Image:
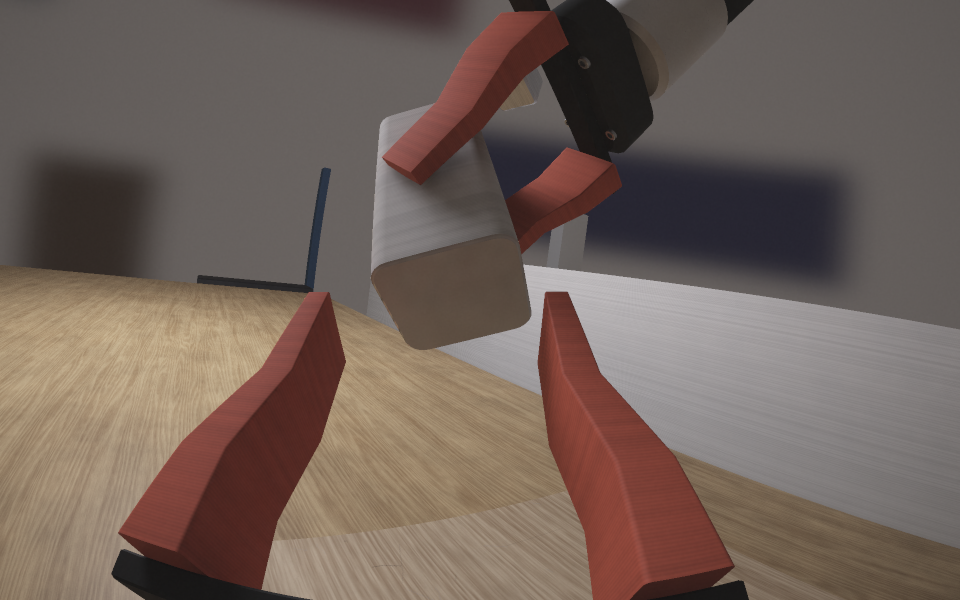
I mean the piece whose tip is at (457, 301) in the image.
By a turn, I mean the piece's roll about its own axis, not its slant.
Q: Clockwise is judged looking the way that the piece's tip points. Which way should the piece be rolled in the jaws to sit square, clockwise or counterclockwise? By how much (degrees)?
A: clockwise, 16 degrees
